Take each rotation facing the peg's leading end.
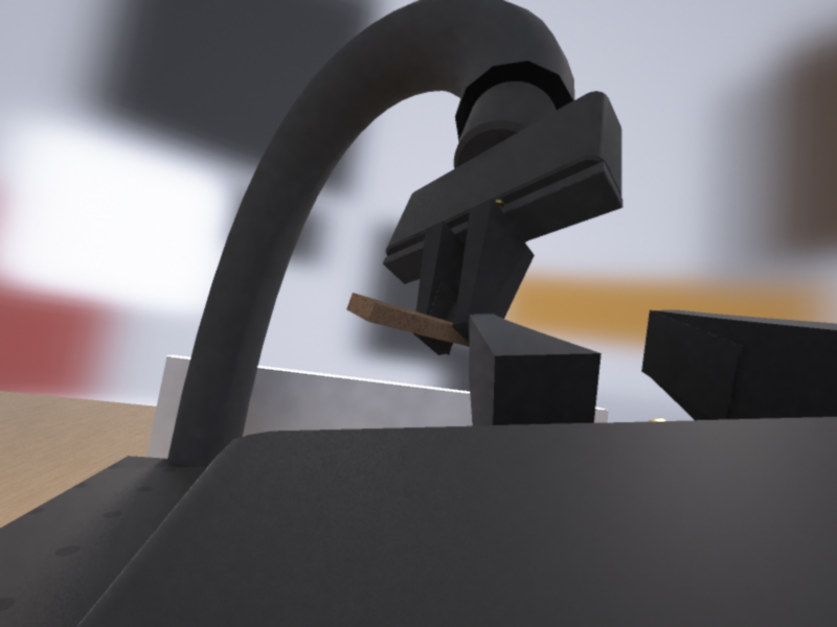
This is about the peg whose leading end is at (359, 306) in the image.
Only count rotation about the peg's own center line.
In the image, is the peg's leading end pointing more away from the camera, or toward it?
Toward
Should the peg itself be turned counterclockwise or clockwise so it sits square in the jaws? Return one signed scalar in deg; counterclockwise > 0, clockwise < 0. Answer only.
28.2
